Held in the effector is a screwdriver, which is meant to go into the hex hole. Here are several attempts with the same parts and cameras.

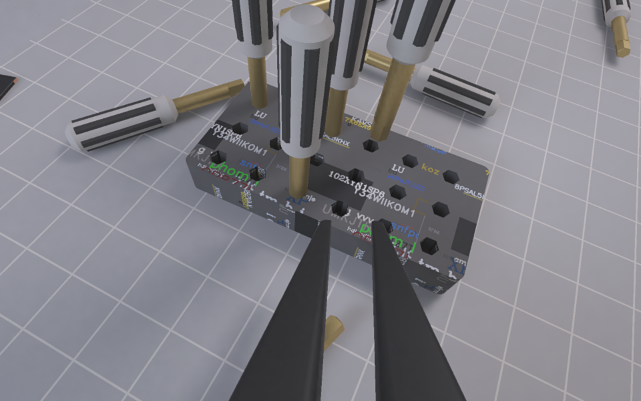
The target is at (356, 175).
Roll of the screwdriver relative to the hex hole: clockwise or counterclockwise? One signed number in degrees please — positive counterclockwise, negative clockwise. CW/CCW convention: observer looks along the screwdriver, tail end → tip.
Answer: -11
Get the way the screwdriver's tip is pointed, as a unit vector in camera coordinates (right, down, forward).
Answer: [-0.10, 0.51, 0.85]

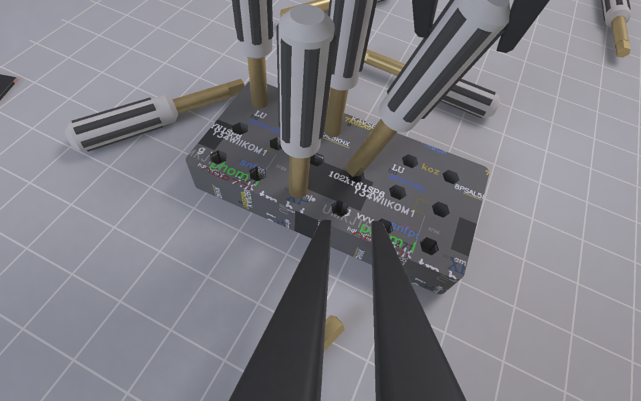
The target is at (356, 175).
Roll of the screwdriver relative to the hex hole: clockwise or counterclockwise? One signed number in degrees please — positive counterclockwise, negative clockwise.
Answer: -14
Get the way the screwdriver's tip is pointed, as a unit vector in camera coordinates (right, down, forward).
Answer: [-0.29, 0.39, 0.87]

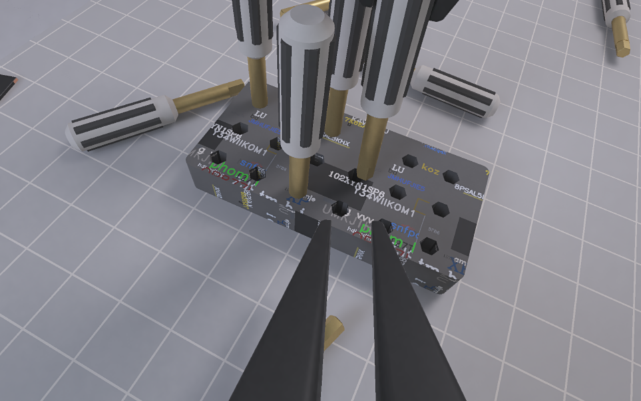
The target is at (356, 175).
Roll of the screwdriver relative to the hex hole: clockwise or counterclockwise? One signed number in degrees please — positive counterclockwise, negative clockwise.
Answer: -3
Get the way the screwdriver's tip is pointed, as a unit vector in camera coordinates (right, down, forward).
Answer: [-0.03, 0.53, 0.85]

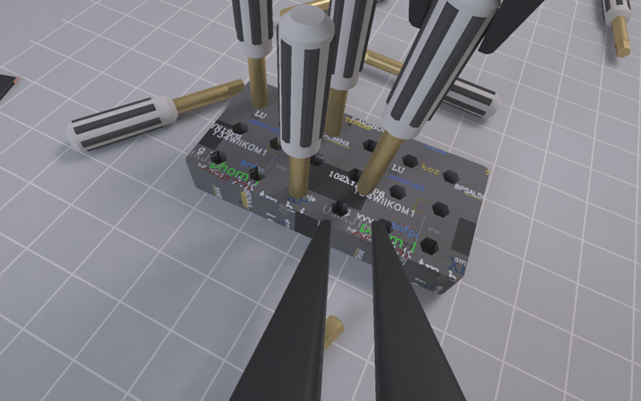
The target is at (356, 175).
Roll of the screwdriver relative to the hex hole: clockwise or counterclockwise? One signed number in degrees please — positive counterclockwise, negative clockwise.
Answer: -4
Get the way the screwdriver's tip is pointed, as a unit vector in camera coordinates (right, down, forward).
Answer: [-0.20, 0.51, 0.83]

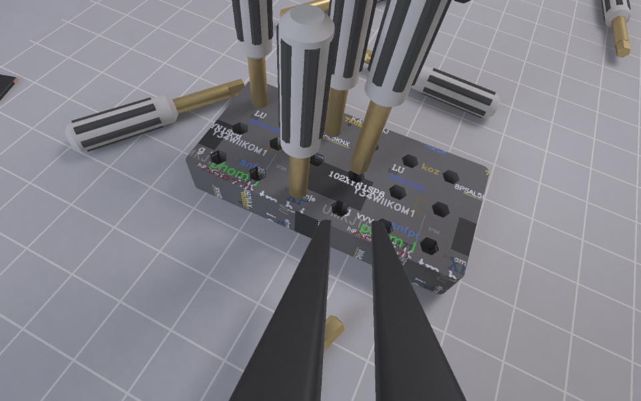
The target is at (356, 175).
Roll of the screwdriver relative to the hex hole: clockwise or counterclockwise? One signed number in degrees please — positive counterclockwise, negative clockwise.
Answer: -2
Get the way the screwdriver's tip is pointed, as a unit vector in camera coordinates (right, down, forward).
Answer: [-0.13, 0.53, 0.84]
